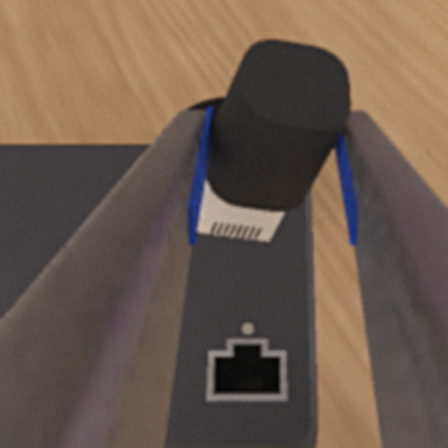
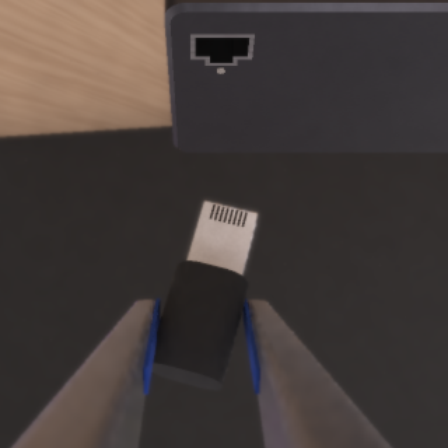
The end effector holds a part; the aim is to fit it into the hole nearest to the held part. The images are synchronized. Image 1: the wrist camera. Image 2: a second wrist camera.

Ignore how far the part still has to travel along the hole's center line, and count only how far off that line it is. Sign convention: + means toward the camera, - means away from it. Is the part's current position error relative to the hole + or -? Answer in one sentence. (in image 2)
The error is -.
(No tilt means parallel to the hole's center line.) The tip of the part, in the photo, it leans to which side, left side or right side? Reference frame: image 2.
right
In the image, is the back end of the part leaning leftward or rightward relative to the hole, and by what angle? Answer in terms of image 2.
Leftward, 15°
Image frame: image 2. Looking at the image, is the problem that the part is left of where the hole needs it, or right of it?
It's right of it.
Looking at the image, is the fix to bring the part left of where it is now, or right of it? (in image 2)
The fix is to bring it left.
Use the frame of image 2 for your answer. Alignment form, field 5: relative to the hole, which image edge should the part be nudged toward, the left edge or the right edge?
Left edge
